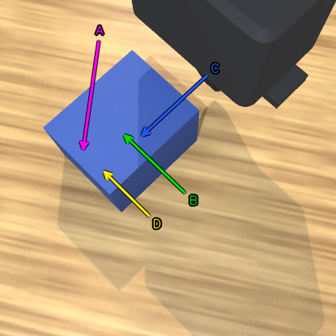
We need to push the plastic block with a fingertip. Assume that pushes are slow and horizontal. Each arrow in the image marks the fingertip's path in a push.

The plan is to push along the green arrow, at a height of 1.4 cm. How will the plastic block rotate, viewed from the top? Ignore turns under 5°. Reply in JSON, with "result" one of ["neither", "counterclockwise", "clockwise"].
{"result": "neither"}
